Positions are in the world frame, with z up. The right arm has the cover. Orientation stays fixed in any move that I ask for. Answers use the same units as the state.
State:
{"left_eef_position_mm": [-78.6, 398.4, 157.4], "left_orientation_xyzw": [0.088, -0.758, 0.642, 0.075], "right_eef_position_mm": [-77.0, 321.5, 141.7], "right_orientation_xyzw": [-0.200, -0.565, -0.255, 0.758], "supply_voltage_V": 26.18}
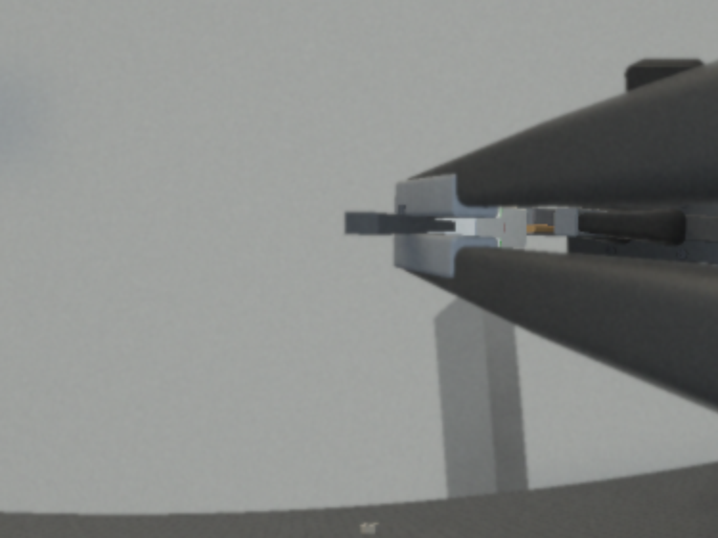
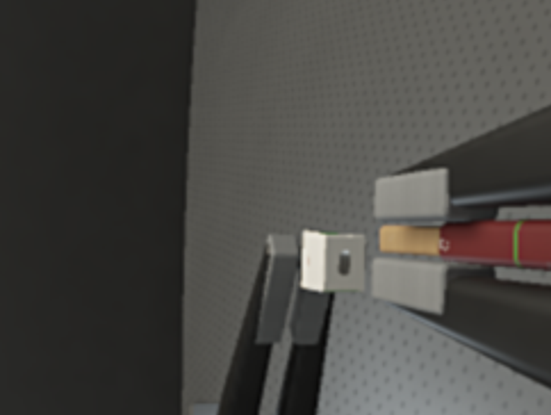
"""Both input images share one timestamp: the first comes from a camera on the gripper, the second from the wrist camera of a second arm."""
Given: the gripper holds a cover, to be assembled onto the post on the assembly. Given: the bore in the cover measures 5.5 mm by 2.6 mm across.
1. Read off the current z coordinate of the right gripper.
141.7 mm
